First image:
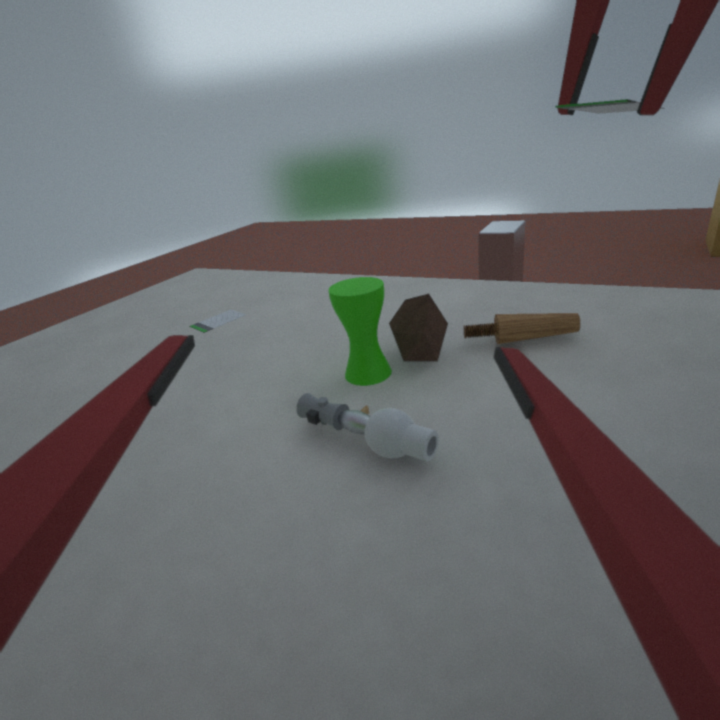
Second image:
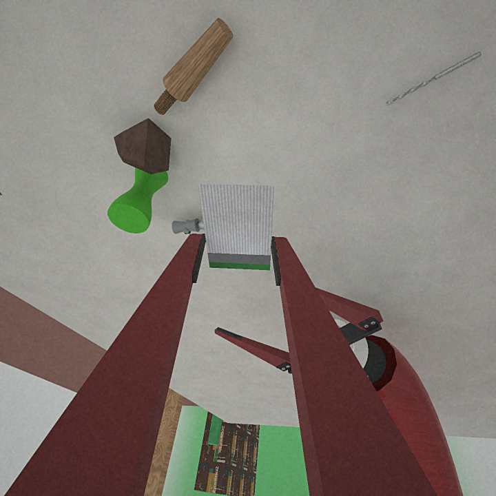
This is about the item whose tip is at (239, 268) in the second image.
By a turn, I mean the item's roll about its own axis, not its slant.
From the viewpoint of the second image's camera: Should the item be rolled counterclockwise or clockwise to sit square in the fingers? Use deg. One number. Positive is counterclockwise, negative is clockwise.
+4

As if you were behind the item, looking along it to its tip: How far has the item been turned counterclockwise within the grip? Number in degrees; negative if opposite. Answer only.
-4

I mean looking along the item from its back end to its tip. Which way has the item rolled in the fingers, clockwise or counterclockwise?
Clockwise
